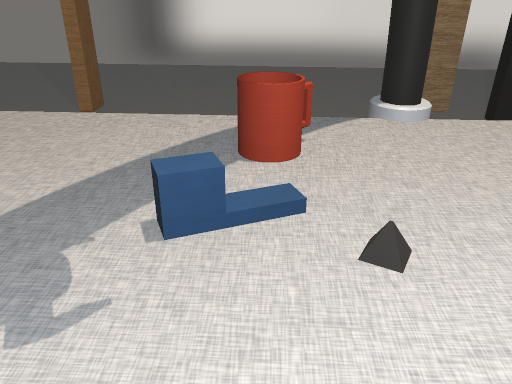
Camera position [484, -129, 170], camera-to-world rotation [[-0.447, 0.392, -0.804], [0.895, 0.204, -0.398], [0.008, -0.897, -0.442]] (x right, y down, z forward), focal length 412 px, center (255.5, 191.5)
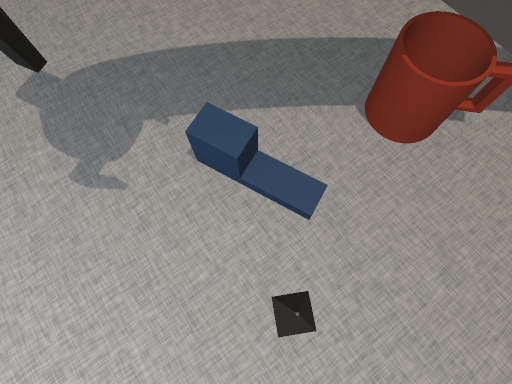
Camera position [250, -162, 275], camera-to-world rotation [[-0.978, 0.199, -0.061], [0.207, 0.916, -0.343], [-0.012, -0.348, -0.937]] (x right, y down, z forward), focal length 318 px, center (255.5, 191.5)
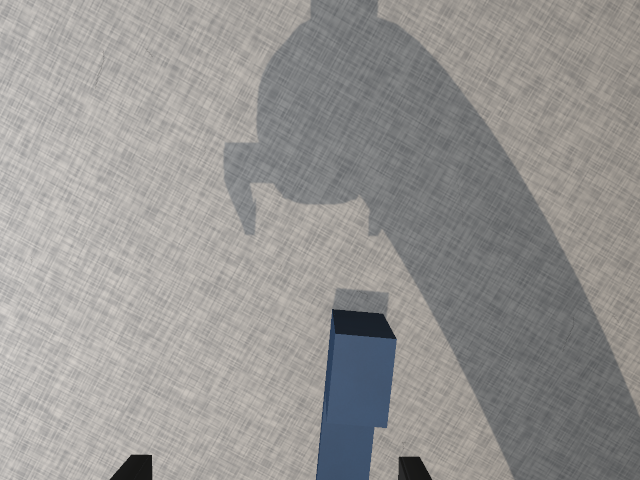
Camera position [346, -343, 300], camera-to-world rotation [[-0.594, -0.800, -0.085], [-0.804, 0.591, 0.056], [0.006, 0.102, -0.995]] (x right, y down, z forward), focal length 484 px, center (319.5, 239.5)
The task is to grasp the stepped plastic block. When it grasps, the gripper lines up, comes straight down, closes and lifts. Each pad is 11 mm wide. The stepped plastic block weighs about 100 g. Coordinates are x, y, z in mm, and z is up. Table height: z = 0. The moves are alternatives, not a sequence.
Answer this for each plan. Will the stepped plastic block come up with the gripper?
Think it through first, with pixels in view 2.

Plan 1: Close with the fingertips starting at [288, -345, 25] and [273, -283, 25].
Open fingertips: [178, 113] and [204, 169]
Their height above the table: 25 mm
Way in: clear.
The fingers overlap it by 28 mm from their tips.
They meet a corner or a slope.
That's too steep for friction to hold.
Answer: No.

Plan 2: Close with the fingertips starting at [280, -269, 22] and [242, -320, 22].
Open fingertips: [199, 187] and [232, 129]
Their height above the table: 22 mm
Way in: clear.
The fingers overlap it by 31 mm from their tips.
Width at the pads: 32 mm
Once gripped, the pads press on it head-on.
Weight: about 100 g
Center of mass: [241, 156], 19 mm horizontally from the middle of where it's gripped
The pads can hold that.
Answer: Yes.

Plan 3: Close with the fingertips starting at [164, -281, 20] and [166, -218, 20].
Open fingertips: [325, 150] and [344, 217]
Their height above the table: 20 mm
Way in: clear.
Between the pads: nothing. They close 6 mm short of it.
Answer: No.
